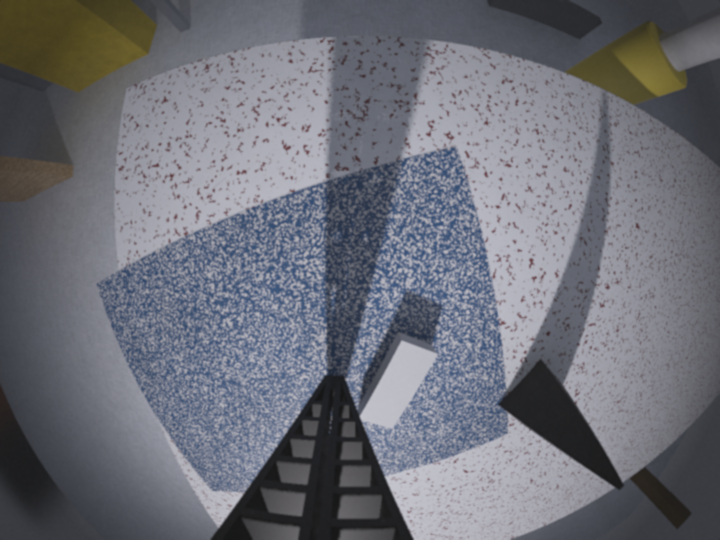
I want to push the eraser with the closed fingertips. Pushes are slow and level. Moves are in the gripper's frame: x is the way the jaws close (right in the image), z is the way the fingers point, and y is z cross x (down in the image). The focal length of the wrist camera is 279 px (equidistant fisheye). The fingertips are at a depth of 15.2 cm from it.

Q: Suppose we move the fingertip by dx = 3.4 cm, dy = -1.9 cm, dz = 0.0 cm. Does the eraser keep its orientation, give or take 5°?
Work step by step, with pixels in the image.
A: The push goes from (334, 386) to (394, 358).
In the image, it goes mostly right.
The center of mass is at (395, 383).
The push's line passes above the center of mass.
Pushing right, above the center of mass, turns it clockwise.
Answer: No.
